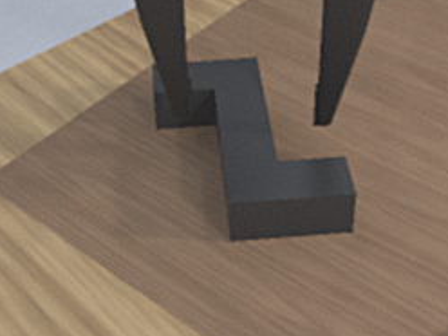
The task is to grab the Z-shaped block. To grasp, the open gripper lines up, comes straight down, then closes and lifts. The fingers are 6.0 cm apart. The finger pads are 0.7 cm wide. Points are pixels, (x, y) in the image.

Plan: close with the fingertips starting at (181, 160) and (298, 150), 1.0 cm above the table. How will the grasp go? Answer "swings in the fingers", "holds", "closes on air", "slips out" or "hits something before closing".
holds
